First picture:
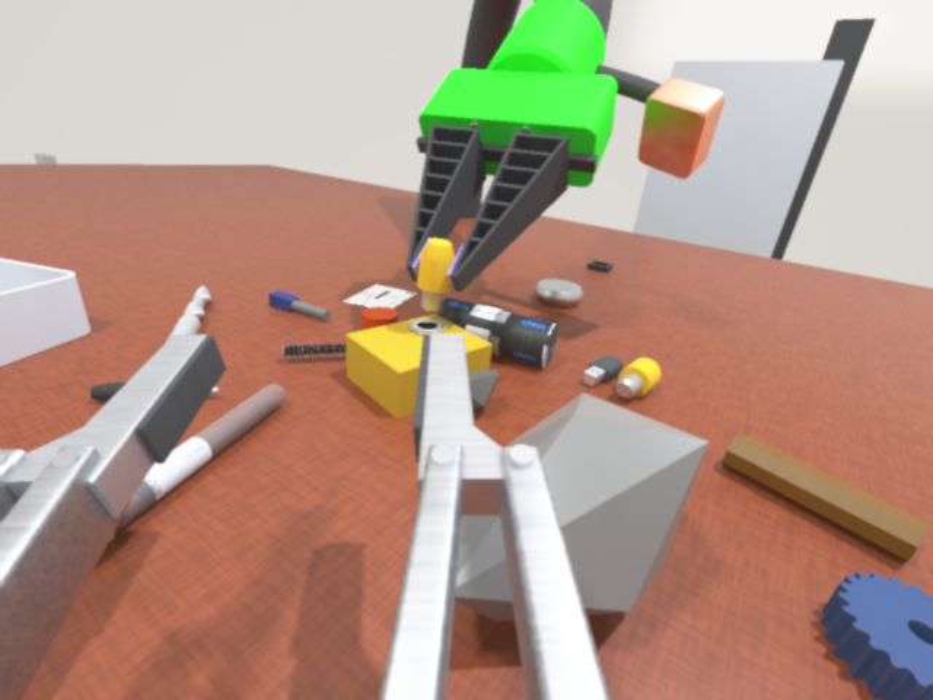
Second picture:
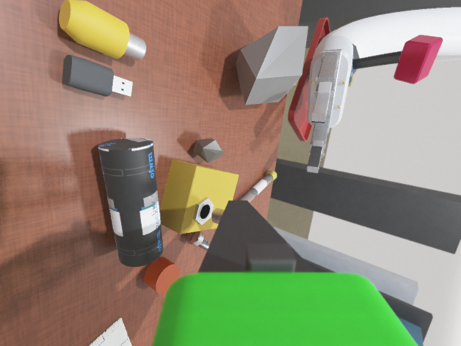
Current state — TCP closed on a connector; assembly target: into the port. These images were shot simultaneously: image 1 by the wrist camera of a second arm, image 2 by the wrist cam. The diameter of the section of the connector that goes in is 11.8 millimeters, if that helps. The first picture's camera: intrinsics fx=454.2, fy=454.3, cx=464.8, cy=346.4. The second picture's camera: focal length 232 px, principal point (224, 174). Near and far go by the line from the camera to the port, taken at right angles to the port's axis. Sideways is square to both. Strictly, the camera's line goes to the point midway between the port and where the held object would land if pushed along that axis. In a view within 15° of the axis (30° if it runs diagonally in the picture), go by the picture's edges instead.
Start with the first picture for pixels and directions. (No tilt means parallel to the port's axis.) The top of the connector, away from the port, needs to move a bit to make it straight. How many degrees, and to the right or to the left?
4° to the left

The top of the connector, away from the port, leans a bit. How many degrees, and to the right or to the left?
4° to the right

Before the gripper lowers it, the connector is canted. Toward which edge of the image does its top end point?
Right

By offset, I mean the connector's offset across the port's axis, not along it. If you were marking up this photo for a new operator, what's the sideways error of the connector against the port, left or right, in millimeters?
Right, 1.3 mm

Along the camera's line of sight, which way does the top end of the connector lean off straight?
Toward the camera

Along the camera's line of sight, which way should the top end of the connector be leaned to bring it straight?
Away from the camera
